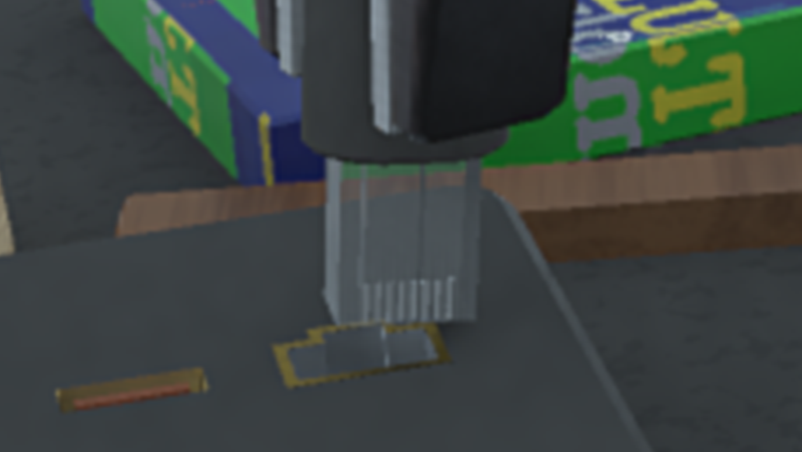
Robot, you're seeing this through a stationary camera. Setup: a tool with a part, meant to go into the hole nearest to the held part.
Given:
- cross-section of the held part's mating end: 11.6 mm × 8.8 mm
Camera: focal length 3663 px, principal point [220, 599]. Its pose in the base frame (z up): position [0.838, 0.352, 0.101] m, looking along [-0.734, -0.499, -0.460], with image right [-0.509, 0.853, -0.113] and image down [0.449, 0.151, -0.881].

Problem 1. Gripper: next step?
Tilt the part's top 7° left, pivoting on its bottom. Shift the part 3.5 mm left and 2.8 mm towards the camera. Then push it straight in.
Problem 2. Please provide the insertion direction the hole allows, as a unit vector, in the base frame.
[0.00, 0.00, -1.00]
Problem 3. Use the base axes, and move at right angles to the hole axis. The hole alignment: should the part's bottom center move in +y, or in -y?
-y
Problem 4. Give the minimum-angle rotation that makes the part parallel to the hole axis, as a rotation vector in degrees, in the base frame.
[6, 4, 0]
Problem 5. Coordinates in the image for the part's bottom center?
[399, 311]
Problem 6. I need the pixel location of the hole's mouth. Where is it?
[361, 354]
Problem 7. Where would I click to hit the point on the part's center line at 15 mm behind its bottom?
[404, 140]
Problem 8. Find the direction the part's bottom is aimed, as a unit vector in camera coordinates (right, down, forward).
[-0.01, 0.89, 0.45]
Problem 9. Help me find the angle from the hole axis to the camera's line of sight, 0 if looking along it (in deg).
66°
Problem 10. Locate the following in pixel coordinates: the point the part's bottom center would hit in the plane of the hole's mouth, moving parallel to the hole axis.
[402, 336]
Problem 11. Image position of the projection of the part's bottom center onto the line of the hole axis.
[358, 329]
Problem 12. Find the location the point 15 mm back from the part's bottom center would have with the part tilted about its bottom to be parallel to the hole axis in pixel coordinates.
[382, 142]
